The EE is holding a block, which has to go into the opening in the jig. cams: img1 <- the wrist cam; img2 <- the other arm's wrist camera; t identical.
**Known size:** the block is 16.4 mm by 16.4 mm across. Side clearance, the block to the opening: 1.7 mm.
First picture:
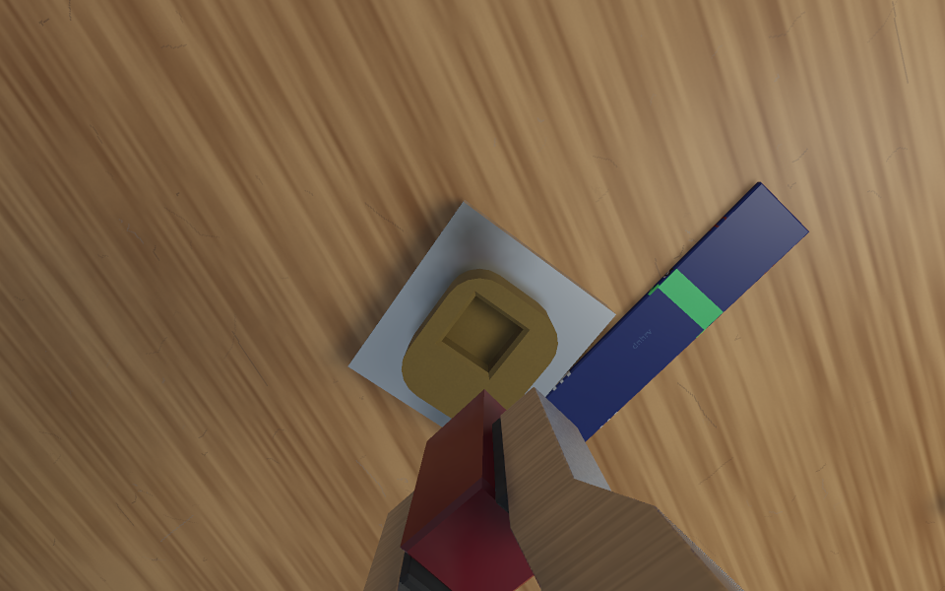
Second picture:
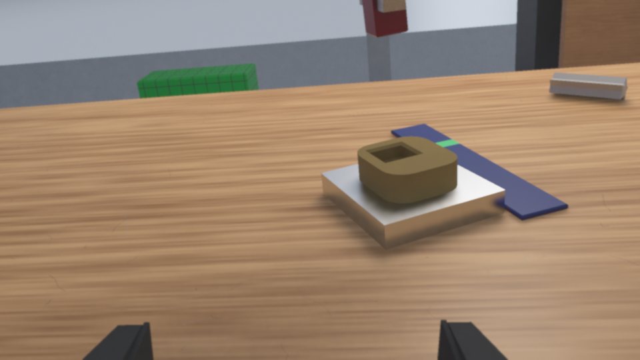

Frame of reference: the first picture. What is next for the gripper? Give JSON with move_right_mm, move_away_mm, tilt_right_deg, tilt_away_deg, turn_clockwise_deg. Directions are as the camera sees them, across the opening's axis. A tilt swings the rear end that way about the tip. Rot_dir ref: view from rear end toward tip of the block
{"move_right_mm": 0.0, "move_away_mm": 0.5, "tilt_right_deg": 1, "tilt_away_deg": 3, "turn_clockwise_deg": -9}
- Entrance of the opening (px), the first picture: (482, 336)
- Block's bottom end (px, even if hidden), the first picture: (483, 440)
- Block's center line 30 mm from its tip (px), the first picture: (481, 550)
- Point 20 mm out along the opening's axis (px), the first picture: (482, 360)
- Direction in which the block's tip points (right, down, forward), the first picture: [0.04, -0.24, 0.97]
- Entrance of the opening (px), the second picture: (393, 151)
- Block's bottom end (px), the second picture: (386, 32)
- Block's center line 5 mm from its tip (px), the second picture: (385, 22)
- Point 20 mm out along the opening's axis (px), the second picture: (392, 116)
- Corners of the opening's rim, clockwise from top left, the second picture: (368, 150), (400, 142), (419, 153), (386, 161)
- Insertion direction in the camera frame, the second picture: [0.10, 0.91, 0.39]
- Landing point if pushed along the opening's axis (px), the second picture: (392, 151)
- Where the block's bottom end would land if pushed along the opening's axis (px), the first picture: (482, 335)
